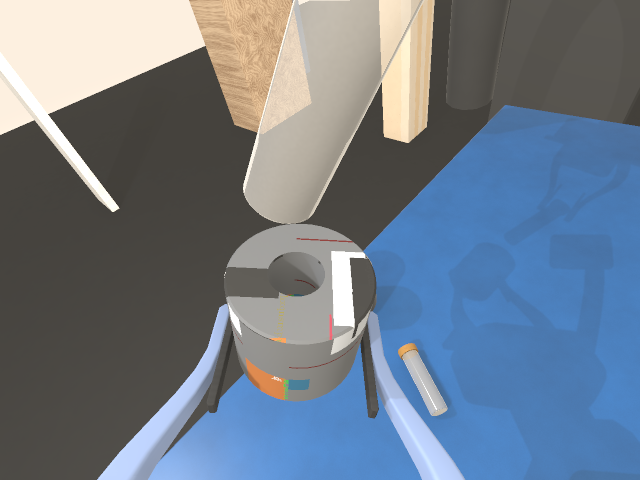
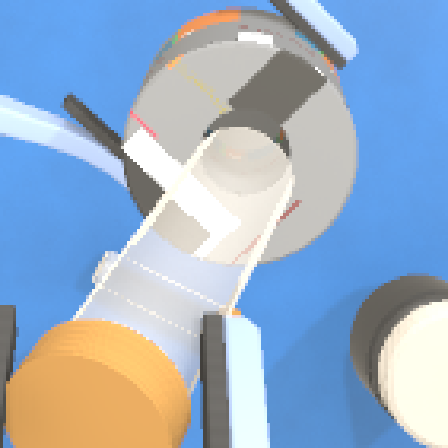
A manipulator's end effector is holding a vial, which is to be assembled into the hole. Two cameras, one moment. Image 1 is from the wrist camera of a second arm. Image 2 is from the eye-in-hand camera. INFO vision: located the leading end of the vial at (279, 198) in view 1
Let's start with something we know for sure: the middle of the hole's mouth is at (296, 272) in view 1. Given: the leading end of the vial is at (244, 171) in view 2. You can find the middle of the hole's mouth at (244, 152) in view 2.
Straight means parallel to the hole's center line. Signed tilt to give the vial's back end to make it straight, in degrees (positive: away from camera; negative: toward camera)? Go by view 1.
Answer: +5°

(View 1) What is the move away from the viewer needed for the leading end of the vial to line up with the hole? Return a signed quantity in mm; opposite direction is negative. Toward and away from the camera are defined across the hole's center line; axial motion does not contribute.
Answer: 4

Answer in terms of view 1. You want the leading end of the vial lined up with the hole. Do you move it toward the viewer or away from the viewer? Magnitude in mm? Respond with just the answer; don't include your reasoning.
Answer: away, 4 mm

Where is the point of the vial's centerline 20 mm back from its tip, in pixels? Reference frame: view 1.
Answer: (310, 117)

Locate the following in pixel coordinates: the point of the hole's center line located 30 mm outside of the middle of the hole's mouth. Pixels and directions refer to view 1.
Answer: (300, 187)

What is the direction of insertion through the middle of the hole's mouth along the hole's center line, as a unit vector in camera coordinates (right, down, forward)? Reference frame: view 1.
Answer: [-0.08, 0.70, 0.71]

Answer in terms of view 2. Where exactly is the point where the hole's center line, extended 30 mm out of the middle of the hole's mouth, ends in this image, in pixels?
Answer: (243, 207)

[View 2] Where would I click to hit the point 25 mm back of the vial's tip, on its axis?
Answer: (195, 251)

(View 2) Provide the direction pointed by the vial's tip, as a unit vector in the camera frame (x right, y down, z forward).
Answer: [0.33, -0.39, 0.86]

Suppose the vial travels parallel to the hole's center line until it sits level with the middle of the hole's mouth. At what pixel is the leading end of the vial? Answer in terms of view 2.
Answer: (245, 121)

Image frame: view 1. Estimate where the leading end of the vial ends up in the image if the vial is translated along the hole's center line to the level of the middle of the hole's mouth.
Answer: (280, 283)
